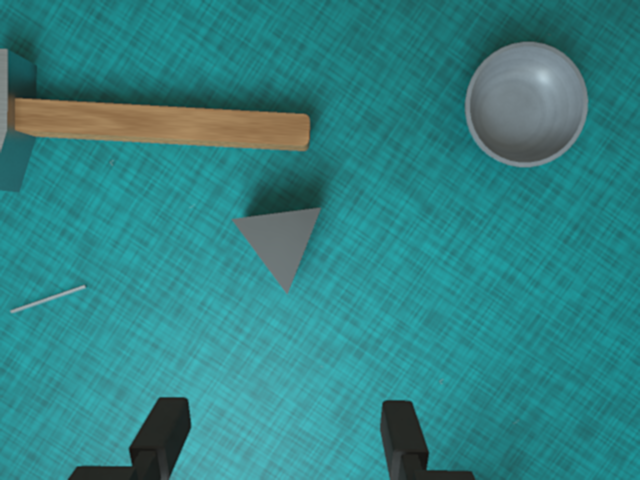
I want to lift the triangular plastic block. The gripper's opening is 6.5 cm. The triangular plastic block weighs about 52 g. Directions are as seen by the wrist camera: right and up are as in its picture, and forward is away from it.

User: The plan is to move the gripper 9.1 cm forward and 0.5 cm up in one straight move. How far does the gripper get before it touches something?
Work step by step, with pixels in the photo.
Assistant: Path of the gripper's tip: (285, 414) to (299, 330)
Height above the table: 15.3 cm to 6.2 cm
Nothing is in the way.
Answer: All the way
